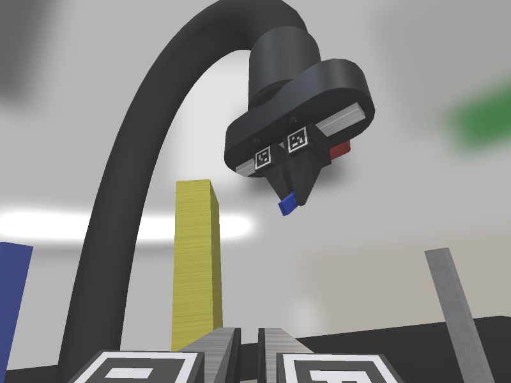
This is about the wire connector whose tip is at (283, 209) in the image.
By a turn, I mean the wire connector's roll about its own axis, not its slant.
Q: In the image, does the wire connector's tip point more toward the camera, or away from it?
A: Toward
